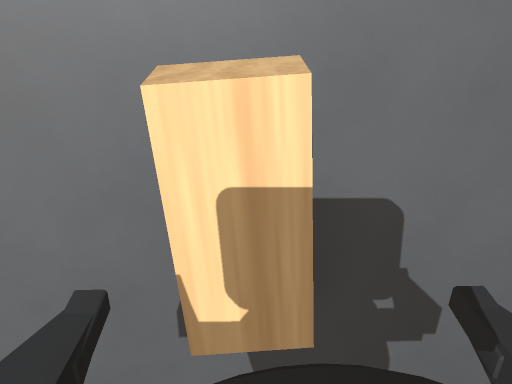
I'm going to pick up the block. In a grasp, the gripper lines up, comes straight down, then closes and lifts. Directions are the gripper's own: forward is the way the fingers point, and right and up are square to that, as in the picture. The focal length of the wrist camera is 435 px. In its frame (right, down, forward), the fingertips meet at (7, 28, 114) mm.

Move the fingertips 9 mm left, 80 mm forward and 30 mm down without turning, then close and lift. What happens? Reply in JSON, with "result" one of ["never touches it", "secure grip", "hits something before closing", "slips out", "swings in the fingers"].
{"result": "secure grip"}

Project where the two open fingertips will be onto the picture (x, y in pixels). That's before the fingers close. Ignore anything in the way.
(147, 231) and (342, 230)

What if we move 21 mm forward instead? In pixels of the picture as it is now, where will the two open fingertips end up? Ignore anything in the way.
(128, 252) and (420, 249)

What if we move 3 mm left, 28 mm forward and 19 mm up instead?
(114, 183) and (412, 182)
